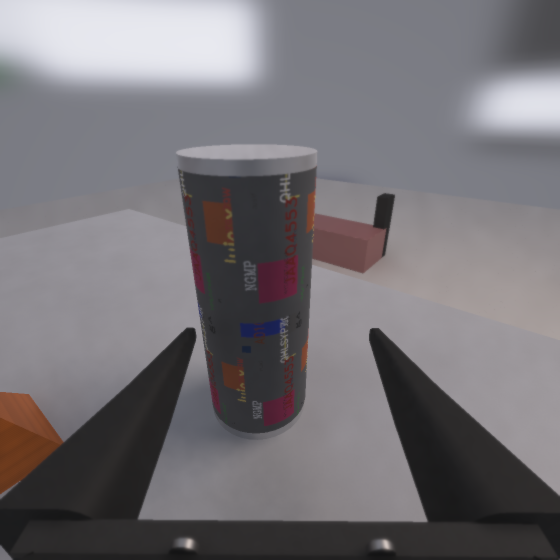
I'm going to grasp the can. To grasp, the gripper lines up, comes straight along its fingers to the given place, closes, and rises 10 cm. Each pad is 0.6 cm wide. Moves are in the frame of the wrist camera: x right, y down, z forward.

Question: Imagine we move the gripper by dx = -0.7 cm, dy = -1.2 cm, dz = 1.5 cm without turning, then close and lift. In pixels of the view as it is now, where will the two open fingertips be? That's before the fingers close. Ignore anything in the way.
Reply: [188, 301] and [343, 301]

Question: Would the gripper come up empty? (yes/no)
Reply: no

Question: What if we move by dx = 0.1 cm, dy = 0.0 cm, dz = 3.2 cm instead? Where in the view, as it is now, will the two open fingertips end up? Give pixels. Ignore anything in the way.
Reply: [213, 322] and [353, 322]

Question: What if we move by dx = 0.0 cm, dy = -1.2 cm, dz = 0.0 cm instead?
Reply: [195, 302] and [369, 303]

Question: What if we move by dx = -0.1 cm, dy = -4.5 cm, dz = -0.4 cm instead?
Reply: [191, 222] and [369, 222]

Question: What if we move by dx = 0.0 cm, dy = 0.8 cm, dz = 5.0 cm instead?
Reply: [219, 332] and [344, 333]
